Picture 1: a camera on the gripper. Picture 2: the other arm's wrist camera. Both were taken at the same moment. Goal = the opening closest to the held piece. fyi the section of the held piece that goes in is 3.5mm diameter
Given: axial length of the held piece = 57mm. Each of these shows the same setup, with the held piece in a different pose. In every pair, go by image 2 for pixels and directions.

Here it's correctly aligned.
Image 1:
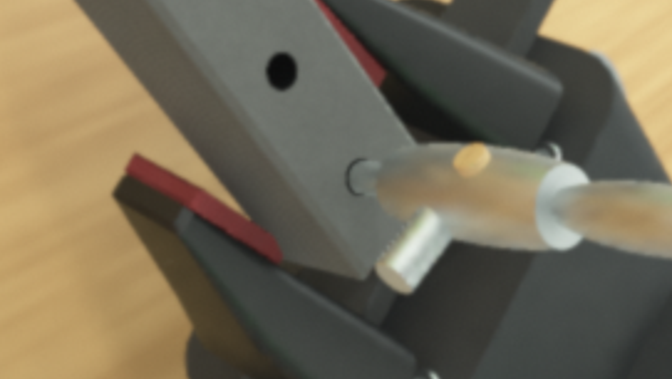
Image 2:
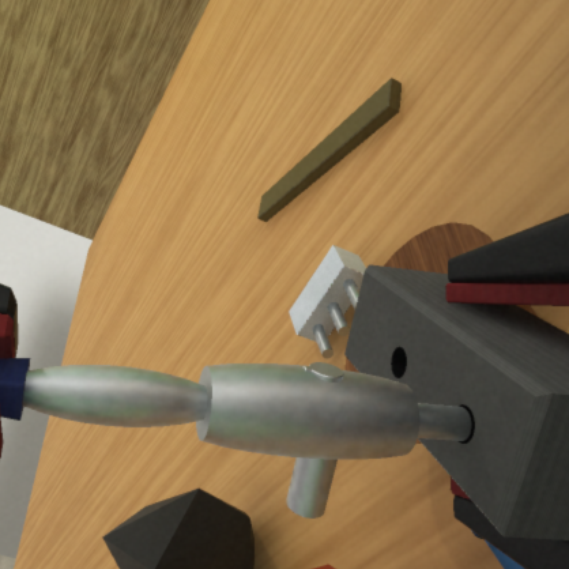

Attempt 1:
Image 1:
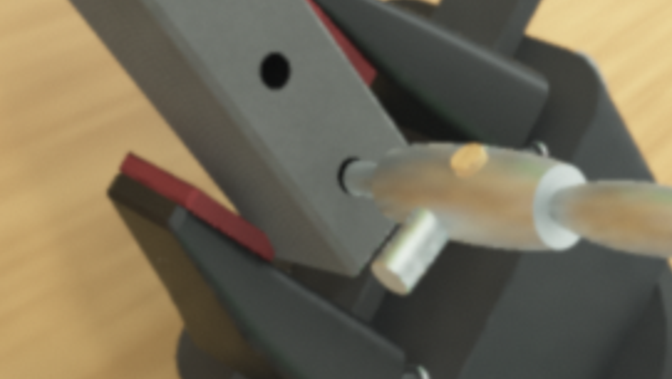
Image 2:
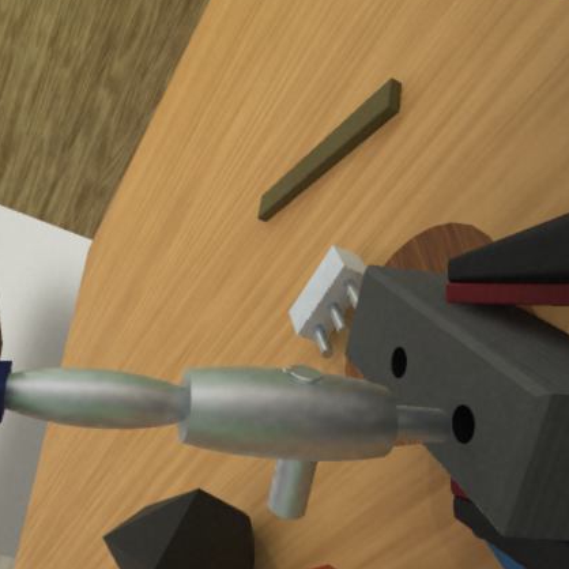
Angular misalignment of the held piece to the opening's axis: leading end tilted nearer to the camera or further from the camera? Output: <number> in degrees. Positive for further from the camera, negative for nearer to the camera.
0

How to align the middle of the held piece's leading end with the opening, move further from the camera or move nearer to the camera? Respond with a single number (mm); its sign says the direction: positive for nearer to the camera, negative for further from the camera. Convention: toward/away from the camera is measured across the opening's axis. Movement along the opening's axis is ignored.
+1

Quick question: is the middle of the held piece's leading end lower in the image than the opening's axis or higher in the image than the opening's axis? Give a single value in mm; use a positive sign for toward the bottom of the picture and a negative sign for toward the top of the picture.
0

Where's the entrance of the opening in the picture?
(463,424)
